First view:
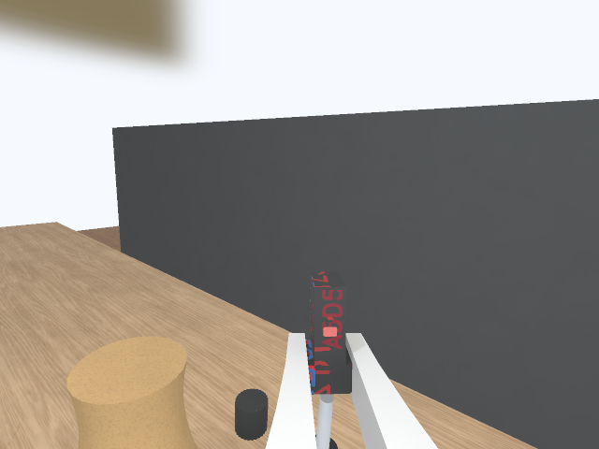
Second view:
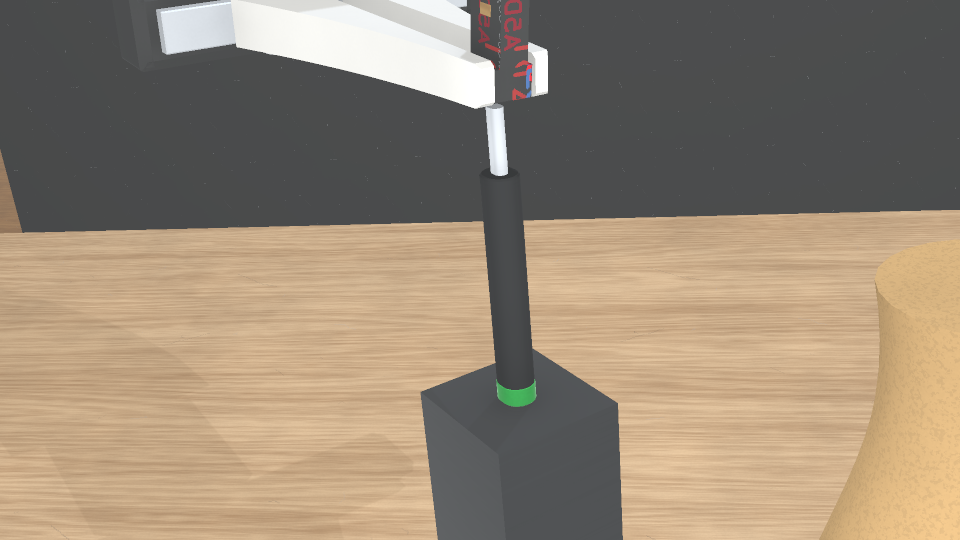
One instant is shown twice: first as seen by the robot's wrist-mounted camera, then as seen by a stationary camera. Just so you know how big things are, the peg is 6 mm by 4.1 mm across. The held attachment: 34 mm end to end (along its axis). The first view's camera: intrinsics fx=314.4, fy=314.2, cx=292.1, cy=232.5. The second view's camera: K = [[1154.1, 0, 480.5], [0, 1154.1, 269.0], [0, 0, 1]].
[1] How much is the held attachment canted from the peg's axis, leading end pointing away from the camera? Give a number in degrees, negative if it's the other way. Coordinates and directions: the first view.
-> -3
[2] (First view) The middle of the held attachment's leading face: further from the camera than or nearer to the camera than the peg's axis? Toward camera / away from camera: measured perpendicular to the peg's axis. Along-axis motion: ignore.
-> Further
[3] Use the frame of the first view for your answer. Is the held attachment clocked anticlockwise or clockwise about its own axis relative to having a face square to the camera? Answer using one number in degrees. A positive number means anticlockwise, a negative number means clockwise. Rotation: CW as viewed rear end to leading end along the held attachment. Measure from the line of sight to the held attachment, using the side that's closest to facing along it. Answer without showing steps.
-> 7
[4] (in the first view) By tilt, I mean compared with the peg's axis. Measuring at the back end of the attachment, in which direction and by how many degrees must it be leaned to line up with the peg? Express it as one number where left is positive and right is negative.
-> -4°
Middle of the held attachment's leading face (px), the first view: (326, 378)
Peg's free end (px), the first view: (326, 396)
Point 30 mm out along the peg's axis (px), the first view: (334, 308)
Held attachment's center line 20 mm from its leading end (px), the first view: (326, 320)
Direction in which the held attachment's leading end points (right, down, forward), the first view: [0.02, 0.99, 0.16]
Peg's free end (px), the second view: (494, 106)
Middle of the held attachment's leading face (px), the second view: (498, 93)
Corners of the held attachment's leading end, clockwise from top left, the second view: (464, 90), (503, 83), (532, 97), (492, 104)
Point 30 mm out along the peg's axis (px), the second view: (486, 2)
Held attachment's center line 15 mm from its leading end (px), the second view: (498, 42)
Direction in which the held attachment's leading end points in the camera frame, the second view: [-0.01, 0.90, 0.43]
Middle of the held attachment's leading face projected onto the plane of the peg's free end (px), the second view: (499, 107)
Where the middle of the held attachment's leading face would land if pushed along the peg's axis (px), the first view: (325, 390)
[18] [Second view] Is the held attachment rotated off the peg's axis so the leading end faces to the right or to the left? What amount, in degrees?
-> 5° left
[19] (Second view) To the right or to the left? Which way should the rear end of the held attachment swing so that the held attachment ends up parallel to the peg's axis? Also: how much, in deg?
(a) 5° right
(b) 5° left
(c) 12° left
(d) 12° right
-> b
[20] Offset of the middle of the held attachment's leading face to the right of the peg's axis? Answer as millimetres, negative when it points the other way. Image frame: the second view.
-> 1.4
